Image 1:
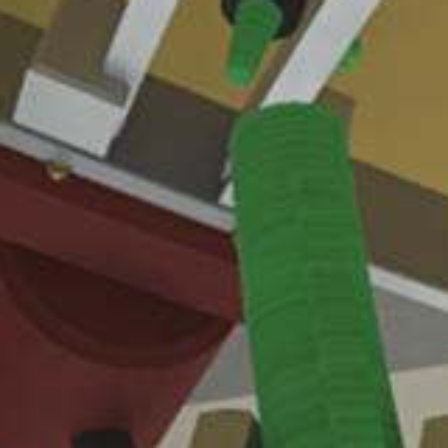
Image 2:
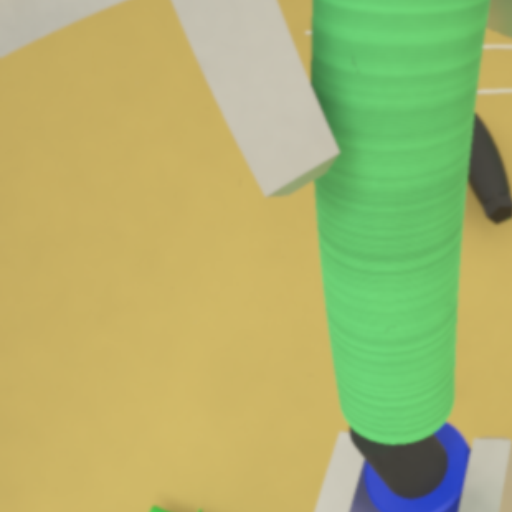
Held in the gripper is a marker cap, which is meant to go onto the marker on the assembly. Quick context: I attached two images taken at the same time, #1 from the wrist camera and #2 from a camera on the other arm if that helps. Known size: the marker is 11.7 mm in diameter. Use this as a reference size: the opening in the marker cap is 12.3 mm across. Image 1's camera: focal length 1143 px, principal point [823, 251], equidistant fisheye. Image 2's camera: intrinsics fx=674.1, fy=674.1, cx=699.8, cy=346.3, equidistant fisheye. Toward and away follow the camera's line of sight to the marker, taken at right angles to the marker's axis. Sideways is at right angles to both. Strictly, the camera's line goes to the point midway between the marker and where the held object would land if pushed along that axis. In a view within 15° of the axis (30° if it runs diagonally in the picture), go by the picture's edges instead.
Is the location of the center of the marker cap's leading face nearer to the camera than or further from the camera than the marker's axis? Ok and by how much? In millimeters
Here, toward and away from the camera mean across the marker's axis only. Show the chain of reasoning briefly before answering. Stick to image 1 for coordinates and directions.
Image 1: leading end at [287, 140], marker at [238, 76]
Image 2: leading end at [397, 397], marker at [353, 386]
Let g be the gap along the axis, d the offset away from image 1's camera, and s the offset to the right in image 1
s ≈ 8.0 mm
In image 1 it looks 5.3 mm out along the axis: 0.82 g + 0.57 d - 0.02 s = 5.3
In image 2 it looks -4.4 mm out along the axis: 0.65 g - 0.6 d - 0.46 s = -4.4
Solving: g = 3.3 mm, d = 4.8 mm
Final answer: 4.8 mm further
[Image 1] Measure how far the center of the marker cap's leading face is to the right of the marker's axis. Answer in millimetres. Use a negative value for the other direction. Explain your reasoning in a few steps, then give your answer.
Leading end at [287, 140], marker at [238, 76]
Gap along the axis ≈ 3.4 mm
Pushed straight on, it lands at [293, 117]
Its miss has a component of 64.8 px to the right
Scale that way ≈ 8.11 px/mm
Offset = 64.8 / 8.11 = 8.0 mm
Final answer: 8.0
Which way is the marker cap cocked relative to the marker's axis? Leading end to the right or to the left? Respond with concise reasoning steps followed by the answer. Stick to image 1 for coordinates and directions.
Leading end at [287, 140]
30 mm back along its center line: [318, 359]
If it were straight, that would be at [231, 370]
The difference has a component of 79.6 px to the right
At about 9.14 px/mm, that's 79.6 / 9.14 = 8.7 mm
Its tail end leans asin(8.7 / 30) = 17° that way, so its leading end points to the left
Final answer: left
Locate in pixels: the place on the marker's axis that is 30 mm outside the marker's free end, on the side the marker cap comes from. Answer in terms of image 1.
[171, 305]
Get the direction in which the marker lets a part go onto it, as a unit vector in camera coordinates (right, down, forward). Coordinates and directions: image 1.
[-0.03, -0.86, 0.51]
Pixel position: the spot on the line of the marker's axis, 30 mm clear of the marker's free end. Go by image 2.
[247, 228]
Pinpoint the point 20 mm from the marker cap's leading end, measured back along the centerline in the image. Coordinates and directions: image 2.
[390, 269]
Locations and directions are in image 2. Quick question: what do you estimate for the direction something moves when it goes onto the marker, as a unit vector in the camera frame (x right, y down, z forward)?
[-0.02, 0.57, 0.82]
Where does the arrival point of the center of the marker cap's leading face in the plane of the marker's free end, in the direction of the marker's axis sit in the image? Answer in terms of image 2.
[406, 411]
